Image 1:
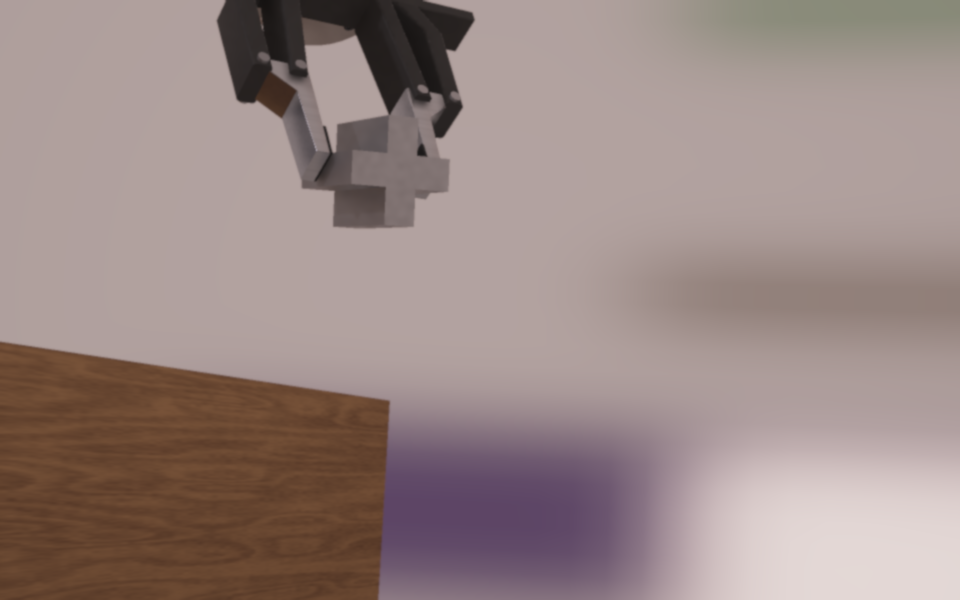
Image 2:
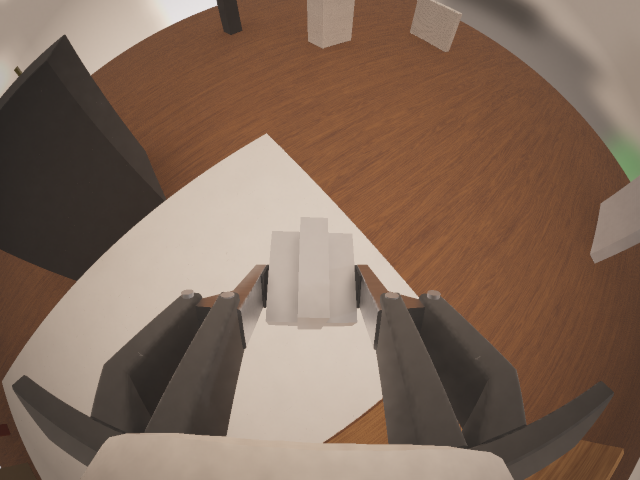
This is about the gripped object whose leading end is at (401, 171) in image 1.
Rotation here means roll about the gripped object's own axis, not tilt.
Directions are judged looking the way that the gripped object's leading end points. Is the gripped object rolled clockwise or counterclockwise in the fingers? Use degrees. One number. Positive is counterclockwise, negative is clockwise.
-4

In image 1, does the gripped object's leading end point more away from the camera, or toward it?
Toward

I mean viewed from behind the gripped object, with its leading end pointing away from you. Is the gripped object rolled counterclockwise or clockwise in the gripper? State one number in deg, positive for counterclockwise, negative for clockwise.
-4

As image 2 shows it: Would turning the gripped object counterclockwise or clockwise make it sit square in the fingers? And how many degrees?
Counterclockwise, 4°

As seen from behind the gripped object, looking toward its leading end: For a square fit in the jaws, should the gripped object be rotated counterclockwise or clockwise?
Counterclockwise
